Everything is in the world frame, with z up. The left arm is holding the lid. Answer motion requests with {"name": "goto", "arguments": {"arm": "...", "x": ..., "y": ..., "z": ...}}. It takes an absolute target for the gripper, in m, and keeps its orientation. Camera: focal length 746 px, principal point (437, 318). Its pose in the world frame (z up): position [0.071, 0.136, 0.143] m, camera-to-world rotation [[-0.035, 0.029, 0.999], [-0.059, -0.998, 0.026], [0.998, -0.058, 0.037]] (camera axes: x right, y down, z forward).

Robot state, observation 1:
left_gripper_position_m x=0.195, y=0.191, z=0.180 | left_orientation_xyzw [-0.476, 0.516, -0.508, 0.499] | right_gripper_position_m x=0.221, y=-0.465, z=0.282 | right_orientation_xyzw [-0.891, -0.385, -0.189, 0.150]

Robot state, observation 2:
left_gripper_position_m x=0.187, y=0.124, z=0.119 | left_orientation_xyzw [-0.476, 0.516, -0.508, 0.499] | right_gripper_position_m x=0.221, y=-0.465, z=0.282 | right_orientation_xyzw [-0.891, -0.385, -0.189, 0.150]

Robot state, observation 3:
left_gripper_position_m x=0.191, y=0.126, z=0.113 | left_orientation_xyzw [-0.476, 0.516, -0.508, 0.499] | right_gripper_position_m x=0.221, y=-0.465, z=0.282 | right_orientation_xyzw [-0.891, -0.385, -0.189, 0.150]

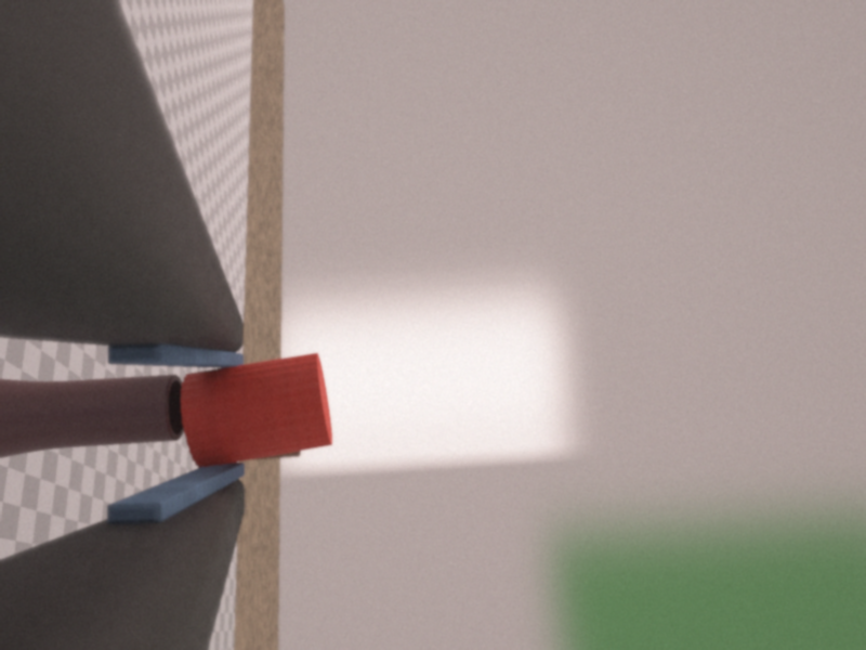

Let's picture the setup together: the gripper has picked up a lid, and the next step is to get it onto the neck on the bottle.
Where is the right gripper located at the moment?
x=0.221, y=-0.465, z=0.282
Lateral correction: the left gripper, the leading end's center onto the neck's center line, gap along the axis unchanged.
{"name": "goto", "arguments": {"arm": "left", "x": 0.190, "y": 0.128, "z": 0.113}}
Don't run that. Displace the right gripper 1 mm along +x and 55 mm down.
{"name": "goto", "arguments": {"arm": "right", "x": 0.222, "y": -0.465, "z": 0.227}}
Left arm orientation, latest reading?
[-0.476, 0.516, -0.508, 0.499]
